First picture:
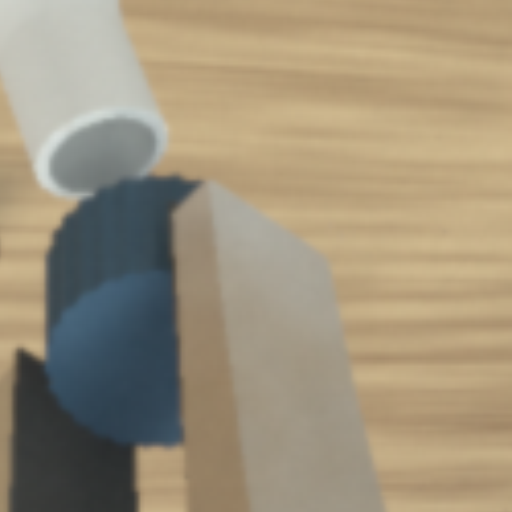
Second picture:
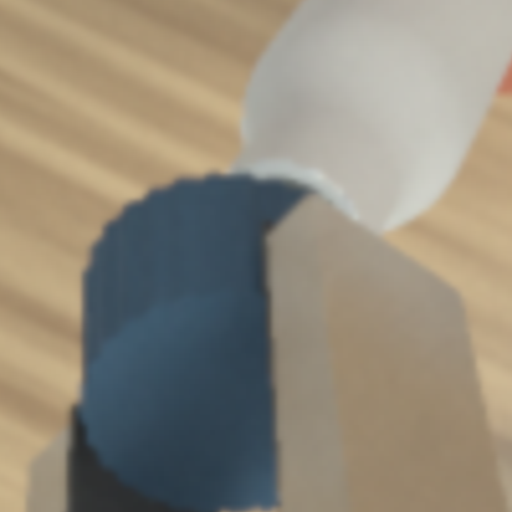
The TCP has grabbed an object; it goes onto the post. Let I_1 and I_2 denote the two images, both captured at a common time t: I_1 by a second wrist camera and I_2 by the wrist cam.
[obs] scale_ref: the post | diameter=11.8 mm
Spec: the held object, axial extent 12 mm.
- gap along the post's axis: 11 mm
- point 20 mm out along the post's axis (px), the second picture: (209, 359)
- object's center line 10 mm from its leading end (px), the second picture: (227, 384)
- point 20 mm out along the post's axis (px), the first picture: (175, 343)
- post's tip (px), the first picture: (102, 155)
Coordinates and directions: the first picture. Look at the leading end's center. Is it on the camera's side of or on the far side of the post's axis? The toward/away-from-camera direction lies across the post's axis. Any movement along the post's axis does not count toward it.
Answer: far side
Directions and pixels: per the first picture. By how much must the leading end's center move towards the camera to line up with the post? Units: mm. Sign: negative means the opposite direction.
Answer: 2
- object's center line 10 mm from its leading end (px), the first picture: (162, 343)
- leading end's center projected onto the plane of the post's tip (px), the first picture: (117, 161)
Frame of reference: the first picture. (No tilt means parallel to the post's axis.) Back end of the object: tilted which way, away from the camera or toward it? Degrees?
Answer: Toward the camera, 19°
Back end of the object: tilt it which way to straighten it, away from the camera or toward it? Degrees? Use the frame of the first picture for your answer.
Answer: Away from the camera, 19°
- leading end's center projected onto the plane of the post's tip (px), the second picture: (262, 222)
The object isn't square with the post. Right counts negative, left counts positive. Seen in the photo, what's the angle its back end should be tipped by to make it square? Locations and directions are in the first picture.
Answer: -11°
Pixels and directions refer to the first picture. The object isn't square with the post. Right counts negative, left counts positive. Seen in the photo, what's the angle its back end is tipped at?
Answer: 11°
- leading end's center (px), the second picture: (223, 285)
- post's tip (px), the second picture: (281, 241)
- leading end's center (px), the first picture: (157, 264)
